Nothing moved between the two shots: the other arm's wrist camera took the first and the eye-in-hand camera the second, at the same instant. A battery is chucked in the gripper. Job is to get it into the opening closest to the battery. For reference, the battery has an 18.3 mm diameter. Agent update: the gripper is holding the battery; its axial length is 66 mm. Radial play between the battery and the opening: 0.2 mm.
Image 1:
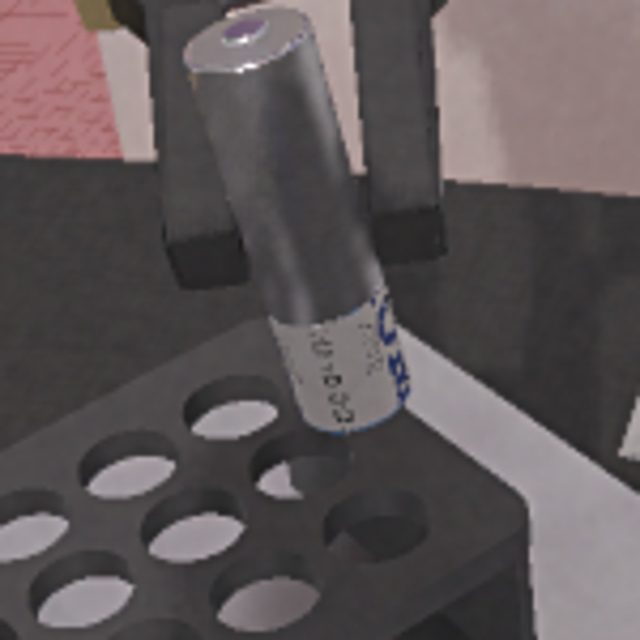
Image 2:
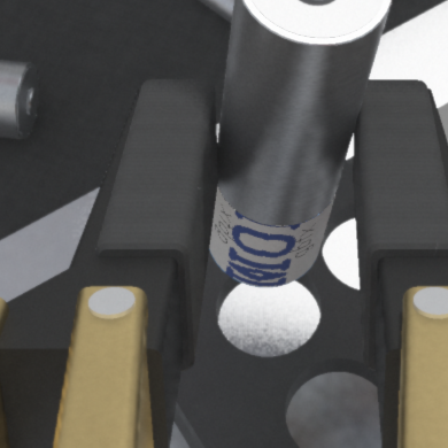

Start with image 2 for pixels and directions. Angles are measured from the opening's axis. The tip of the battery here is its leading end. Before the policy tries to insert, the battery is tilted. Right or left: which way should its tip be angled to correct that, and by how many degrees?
Right, 7 degrees
